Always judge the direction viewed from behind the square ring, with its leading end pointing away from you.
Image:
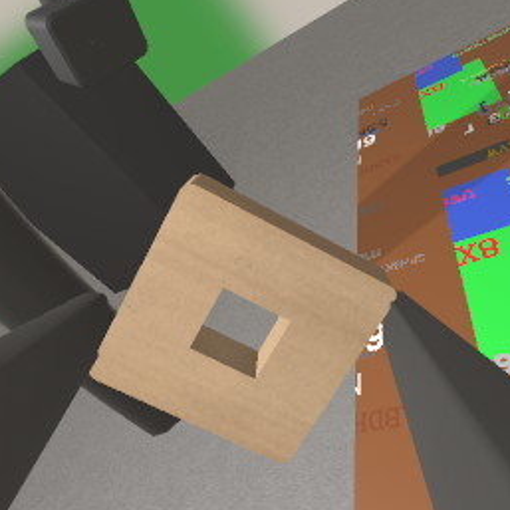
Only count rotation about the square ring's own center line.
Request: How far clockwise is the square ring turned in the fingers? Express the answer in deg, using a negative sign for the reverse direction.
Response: 29
